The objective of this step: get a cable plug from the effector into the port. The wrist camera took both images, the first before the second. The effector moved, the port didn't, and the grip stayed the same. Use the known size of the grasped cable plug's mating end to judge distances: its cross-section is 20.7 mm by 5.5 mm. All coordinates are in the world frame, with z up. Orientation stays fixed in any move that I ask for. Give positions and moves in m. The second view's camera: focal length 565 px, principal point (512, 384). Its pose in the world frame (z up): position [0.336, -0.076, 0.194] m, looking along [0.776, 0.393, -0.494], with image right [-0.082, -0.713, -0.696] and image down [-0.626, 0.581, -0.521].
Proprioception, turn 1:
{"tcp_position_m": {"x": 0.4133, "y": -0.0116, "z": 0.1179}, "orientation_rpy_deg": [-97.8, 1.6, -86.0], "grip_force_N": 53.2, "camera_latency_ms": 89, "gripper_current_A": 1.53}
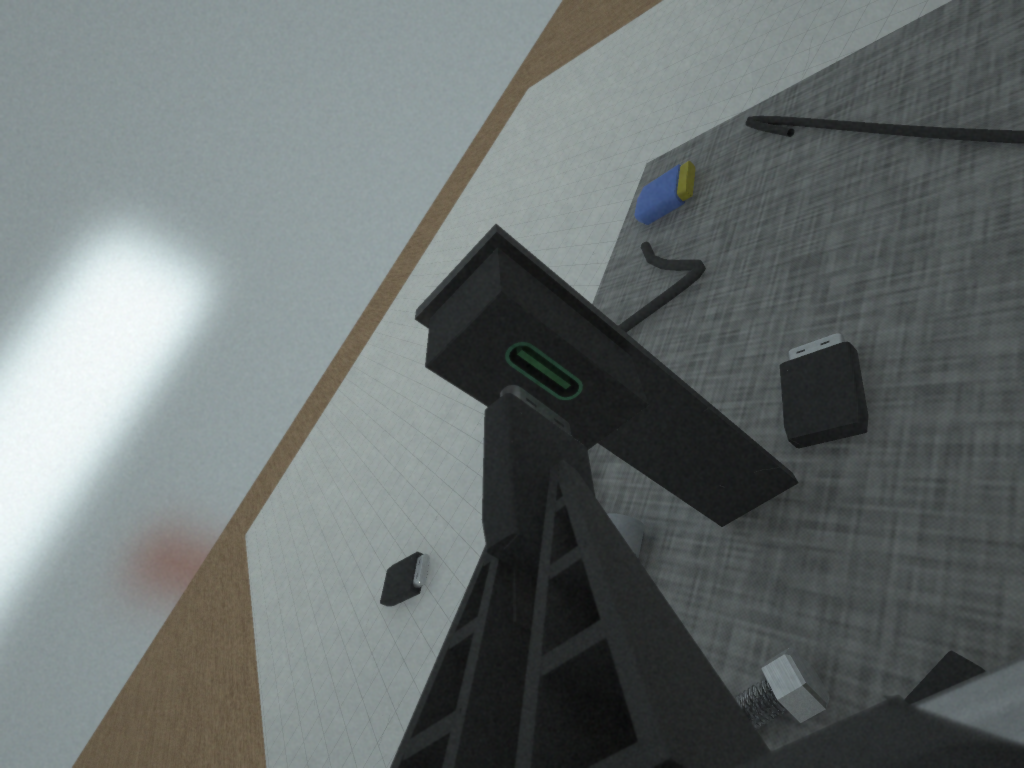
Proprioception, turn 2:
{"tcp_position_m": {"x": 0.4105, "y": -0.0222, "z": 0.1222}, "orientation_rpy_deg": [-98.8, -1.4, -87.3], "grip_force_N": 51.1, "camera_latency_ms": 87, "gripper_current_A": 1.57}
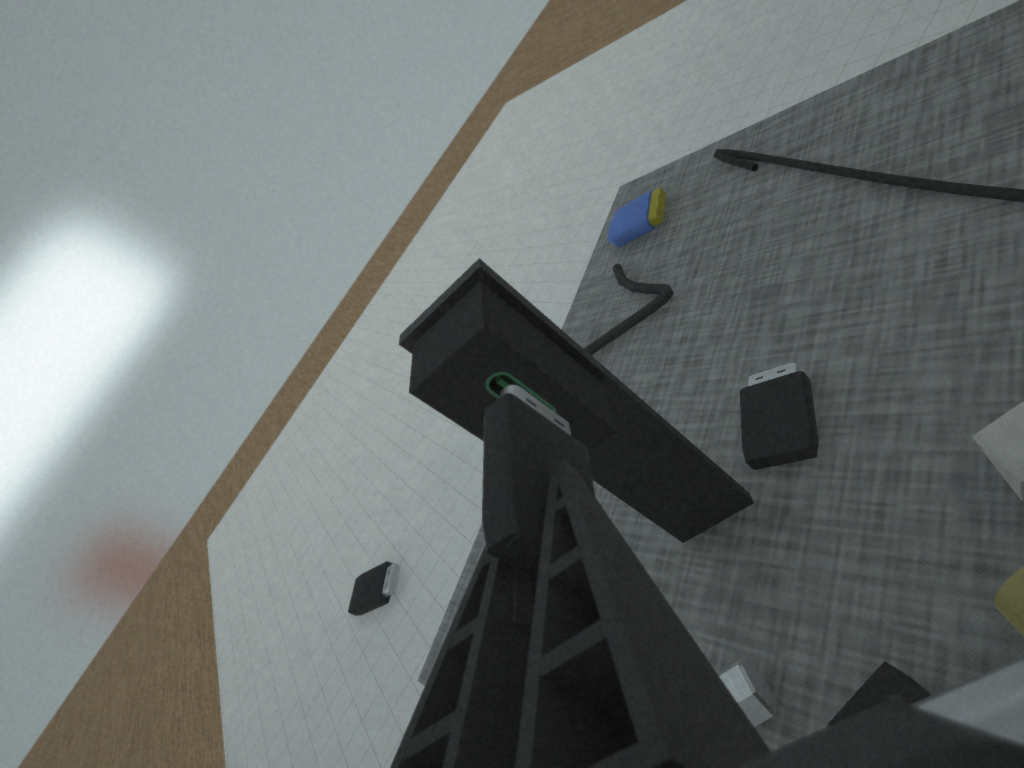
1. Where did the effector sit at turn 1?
{"x": 0.4133, "y": -0.0116, "z": 0.1179}
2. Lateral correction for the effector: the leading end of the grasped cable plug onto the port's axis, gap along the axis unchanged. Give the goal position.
{"x": 0.4105, "y": -0.0165, "z": 0.1193}
